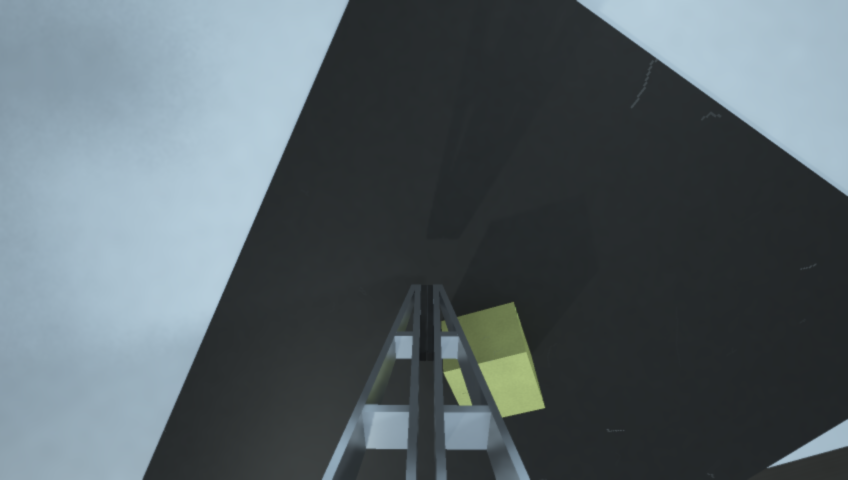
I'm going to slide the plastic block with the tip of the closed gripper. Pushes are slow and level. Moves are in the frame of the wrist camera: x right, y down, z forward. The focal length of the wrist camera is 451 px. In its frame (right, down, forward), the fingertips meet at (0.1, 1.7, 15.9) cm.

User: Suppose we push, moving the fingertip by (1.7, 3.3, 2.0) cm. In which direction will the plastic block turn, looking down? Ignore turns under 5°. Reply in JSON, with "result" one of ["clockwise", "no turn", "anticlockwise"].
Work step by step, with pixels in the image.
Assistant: The push goes from (426, 289) to (468, 366).
In the image, it goes mostly down.
The center of mass is at (491, 362). Projected to the push's height, it's at (490, 356).
The push's line passes left of the center of mass.
Pushing down, left of the center of mass, turns it counterclockwise.
Answer: {"result": "anticlockwise"}

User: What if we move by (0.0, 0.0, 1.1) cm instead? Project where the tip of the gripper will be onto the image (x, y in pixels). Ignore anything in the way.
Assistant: (426, 286)
